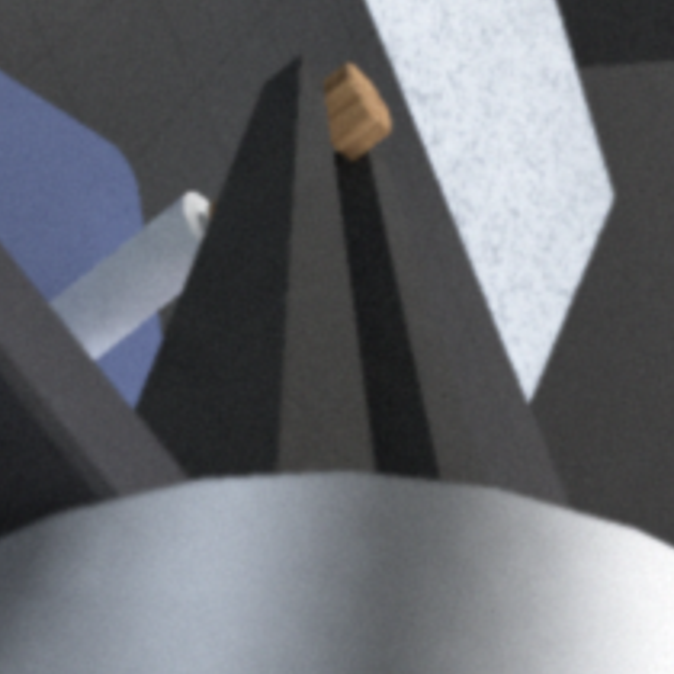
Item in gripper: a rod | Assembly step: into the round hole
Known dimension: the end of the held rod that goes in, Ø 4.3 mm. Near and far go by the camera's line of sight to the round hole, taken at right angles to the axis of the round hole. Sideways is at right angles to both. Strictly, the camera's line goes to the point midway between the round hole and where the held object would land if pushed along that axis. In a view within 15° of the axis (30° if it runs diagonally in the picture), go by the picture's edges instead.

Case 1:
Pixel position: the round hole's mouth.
(205, 224)
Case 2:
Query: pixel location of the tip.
(214, 217)
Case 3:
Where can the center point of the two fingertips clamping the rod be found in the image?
(324, 116)
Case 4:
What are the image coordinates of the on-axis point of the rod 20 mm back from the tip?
(307, 144)
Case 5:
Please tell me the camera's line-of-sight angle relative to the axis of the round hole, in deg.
67
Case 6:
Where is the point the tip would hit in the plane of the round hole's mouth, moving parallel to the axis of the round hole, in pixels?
(205, 225)
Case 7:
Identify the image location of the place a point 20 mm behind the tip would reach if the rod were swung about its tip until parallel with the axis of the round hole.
(307, 144)
